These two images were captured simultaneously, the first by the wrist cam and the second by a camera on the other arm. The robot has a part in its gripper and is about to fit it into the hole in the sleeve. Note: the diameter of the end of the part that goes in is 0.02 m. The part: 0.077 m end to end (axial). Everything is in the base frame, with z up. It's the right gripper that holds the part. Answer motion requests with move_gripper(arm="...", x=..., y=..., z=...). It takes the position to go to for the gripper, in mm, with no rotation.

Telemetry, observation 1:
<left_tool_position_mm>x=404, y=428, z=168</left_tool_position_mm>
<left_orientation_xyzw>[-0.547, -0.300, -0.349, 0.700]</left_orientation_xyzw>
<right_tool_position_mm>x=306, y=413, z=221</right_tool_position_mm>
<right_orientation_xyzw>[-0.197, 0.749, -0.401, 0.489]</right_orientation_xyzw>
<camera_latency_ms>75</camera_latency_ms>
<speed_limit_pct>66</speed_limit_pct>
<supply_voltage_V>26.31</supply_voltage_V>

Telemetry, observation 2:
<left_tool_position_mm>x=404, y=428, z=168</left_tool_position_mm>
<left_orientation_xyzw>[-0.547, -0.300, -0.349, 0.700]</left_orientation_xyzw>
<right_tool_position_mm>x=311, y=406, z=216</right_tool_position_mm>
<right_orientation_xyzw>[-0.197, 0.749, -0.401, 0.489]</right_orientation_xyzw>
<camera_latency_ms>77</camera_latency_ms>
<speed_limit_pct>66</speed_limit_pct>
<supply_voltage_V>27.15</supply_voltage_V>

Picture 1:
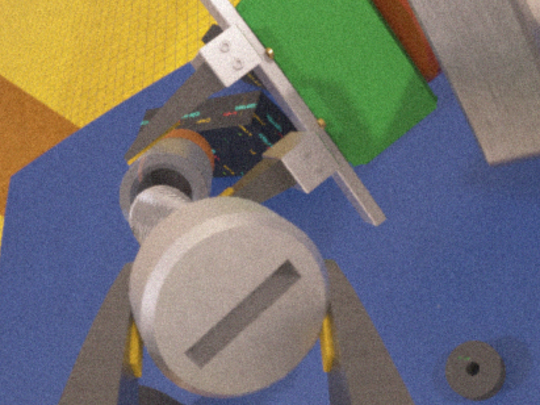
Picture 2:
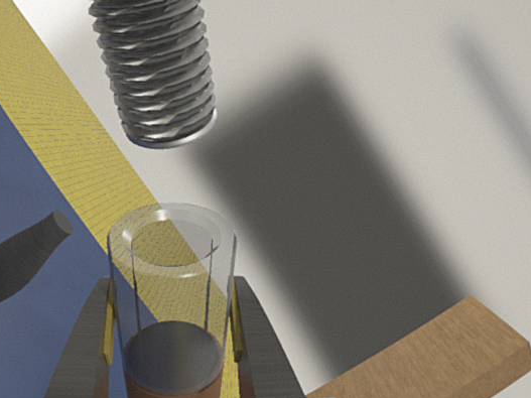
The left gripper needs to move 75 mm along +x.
move_gripper(arm="left", x=479, y=428, z=168)
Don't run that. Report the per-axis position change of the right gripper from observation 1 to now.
x=5, y=-7, z=-5
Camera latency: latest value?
77 ms
